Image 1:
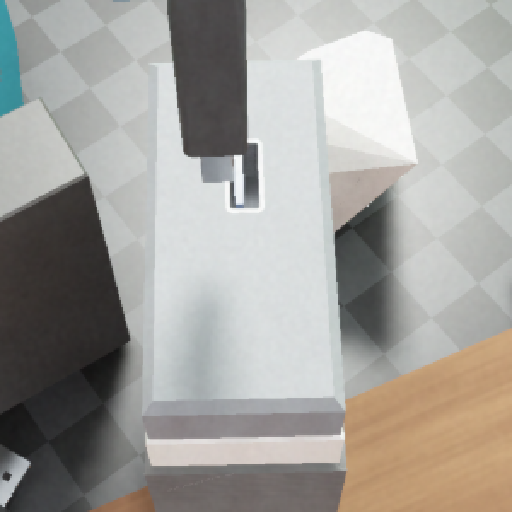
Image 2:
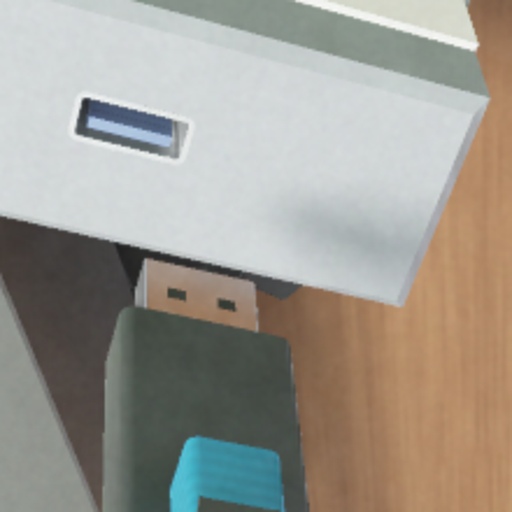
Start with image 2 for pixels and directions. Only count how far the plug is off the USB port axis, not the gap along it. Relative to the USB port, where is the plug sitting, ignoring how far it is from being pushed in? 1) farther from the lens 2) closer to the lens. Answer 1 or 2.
1
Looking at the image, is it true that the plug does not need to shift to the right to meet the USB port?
Yes
